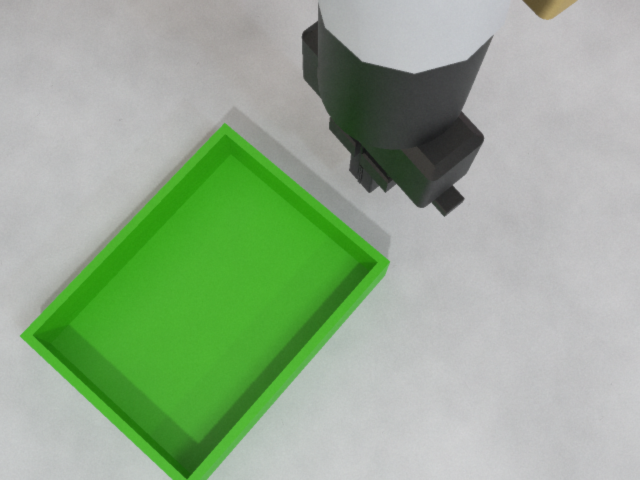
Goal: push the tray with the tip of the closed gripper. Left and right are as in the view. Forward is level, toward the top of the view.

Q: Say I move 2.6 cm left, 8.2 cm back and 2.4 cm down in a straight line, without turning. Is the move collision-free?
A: No.
